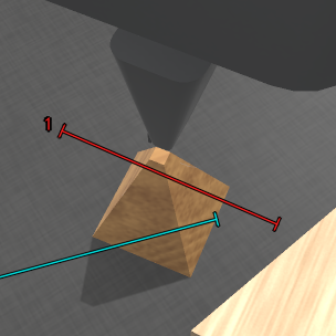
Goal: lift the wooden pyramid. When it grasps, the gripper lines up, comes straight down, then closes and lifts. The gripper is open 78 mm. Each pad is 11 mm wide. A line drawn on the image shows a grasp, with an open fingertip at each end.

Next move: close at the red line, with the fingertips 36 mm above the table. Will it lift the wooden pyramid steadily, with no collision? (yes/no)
yes
